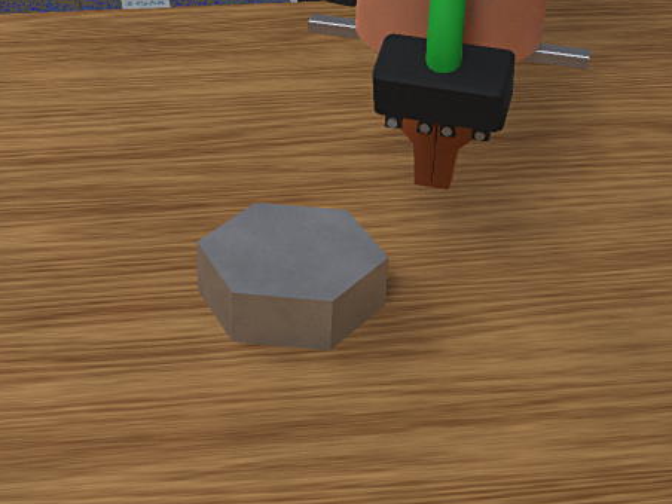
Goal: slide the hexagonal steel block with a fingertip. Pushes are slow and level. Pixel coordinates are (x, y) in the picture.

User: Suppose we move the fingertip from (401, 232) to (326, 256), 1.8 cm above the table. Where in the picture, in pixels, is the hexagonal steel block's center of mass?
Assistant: (291, 273)

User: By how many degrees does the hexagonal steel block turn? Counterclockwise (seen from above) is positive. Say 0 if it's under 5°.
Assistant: 0
